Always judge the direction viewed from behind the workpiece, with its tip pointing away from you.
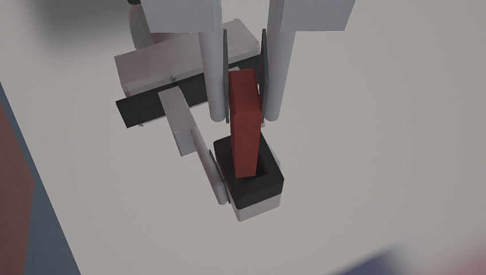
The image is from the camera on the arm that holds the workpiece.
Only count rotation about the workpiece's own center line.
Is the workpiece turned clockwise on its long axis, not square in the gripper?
no

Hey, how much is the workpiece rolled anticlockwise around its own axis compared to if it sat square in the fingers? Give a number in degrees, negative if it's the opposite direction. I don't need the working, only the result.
6.7
